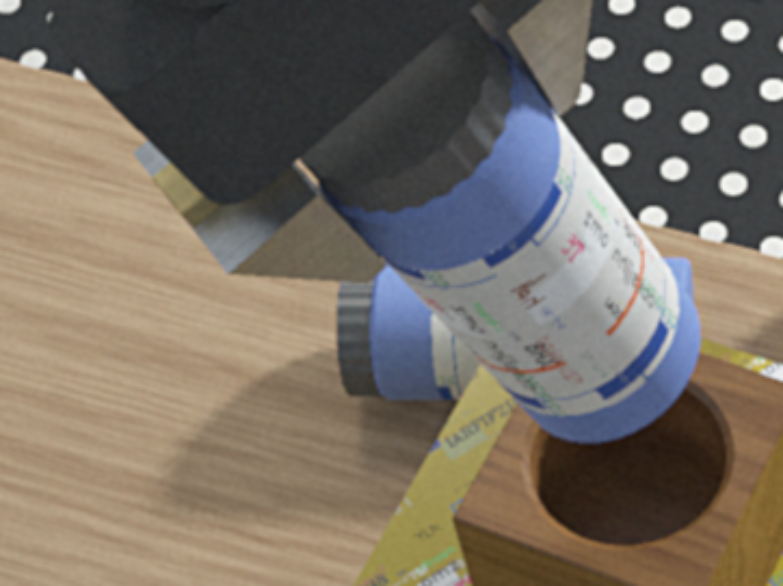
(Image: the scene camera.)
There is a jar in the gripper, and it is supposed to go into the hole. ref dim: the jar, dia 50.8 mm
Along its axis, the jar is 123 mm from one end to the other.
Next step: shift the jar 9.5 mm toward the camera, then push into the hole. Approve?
No. Tilt the jar's rear end 18° right, pivoting on its leading end. Then make that move, and guide it straight in.
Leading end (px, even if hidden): (610, 356)
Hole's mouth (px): (627, 455)
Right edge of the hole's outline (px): (725, 439)
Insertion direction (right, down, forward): [0.04, 0.51, 0.86]
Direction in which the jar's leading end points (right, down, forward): [0.34, 0.44, 0.83]
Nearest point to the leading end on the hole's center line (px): (617, 387)
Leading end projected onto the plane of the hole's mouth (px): (621, 425)
